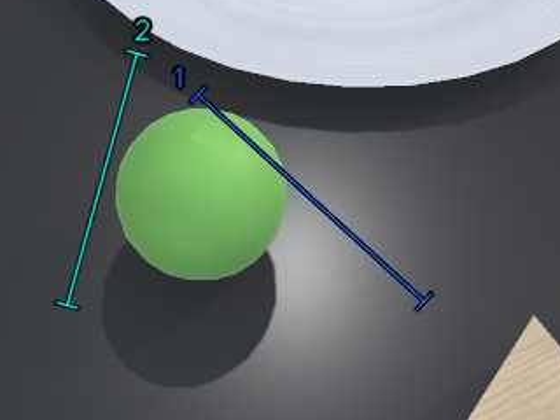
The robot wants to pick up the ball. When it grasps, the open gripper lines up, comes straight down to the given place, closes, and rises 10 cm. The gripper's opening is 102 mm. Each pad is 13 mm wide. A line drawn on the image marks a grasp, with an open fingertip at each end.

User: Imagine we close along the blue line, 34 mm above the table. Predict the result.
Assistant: A finger catches its edge, and pushes it aside.
